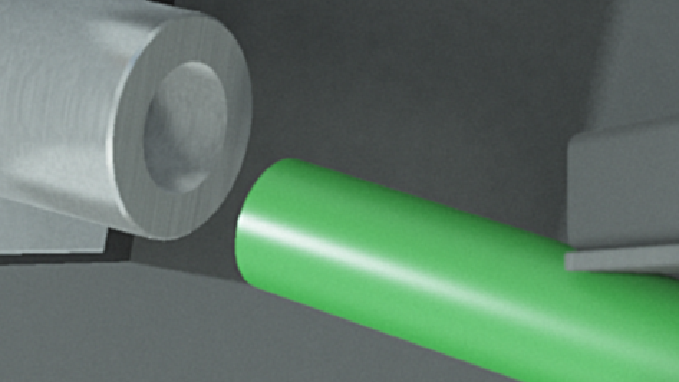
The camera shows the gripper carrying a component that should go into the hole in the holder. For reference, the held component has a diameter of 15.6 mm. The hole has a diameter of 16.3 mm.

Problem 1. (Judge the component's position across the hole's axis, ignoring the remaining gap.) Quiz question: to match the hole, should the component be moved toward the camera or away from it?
Away from it
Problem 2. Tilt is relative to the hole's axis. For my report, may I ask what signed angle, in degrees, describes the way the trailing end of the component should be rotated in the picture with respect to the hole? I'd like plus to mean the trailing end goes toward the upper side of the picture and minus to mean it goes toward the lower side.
+3°
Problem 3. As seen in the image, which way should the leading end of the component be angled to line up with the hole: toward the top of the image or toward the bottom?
bottom
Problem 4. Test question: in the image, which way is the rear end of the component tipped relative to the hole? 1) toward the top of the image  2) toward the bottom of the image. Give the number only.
2
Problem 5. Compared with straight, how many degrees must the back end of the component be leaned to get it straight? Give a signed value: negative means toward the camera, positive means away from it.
+2°
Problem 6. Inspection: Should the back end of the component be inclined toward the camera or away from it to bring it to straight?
The back end should be inclined 2° away from the camera.
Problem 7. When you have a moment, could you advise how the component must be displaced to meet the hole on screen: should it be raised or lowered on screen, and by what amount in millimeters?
Raised, 8.2 mm
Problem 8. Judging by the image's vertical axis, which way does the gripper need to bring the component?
Up
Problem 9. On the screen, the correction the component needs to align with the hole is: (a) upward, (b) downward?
(a) upward
